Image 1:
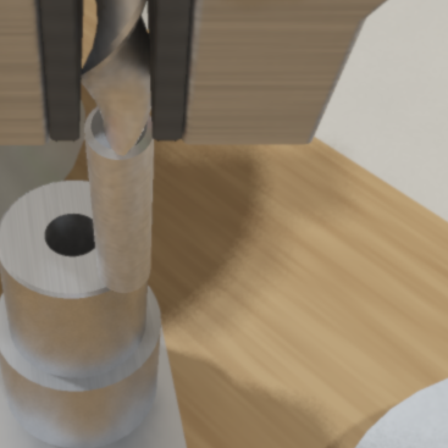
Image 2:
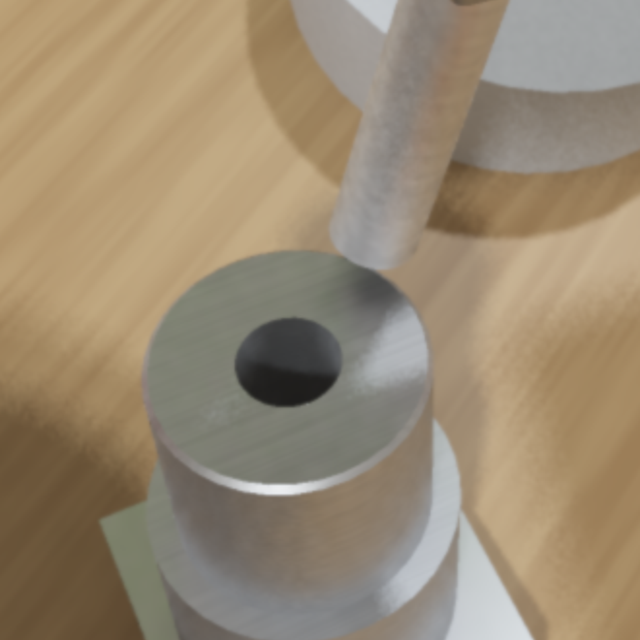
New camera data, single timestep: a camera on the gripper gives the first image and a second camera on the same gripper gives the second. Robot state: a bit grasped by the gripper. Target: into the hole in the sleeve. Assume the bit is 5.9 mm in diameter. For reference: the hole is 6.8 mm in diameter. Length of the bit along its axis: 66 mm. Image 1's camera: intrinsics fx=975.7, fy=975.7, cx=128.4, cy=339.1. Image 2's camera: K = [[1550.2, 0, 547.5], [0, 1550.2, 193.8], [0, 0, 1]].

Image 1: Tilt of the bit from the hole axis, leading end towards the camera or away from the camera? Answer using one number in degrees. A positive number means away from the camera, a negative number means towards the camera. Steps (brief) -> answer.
If it were straight, the bit would be seen about 38° from end-on
It's seen about 24° from end-on
Its back end leans 38 - 24 = 14° towards the camera, so its leading end points away from the camera
Answer: 14

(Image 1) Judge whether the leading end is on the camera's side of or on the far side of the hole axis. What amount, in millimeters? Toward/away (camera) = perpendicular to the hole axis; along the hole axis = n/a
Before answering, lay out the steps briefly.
Image 1: leading end at (124, 270), hole at (72, 234)
Image 2: leading end at (372, 239), hole at (288, 361)
Let g be the gap along the axis, d the offset away from image 1's camera, and s the offset to the right in image 1
s ≈ 5.8 mm
In image 1 it looks -4.3 mm out along the axis: 0.65 g + 0.76 d - 0.03 s = -4.3
In image 2 it looks 6.3 mm across the axis (right is positive): -0.98 d - 0.18 s = 6.3
Solving: g = 2.4 mm, d = -7.5 mm
Answer: 7.5 mm to the camera's side

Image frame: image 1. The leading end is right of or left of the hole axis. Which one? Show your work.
Leading end at (124, 270), hole at (72, 234)
Gap along the axis ≈ 2.3 mm
Pushed straight in, it lands at (123, 283)
Its miss has a component of 50.0 px right
Scale that way ≈ 8.57 px/mm
Offset = 50.0 / 8.57 = 5.8 mm
Answer: Right
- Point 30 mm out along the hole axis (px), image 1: (60, 25)
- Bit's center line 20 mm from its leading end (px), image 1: (121, 182)
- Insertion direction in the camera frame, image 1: [-0.01, 0.56, 0.83]
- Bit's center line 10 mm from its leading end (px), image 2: (407, 136)
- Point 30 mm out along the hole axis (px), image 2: (247, 21)
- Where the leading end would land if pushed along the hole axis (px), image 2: (372, 260)

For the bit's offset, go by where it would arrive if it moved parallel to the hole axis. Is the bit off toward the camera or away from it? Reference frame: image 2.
away

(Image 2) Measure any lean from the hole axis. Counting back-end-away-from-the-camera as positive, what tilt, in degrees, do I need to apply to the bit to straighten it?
-2 degrees

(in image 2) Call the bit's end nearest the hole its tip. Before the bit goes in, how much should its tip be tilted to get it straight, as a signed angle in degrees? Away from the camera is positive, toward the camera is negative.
+2°

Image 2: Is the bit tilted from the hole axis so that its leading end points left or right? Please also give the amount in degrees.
14 deg left

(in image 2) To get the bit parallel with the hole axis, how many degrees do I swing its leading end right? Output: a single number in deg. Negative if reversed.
14

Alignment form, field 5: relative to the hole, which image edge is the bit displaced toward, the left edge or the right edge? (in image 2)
Right edge

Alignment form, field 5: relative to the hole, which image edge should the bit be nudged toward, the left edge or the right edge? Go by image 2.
Left edge
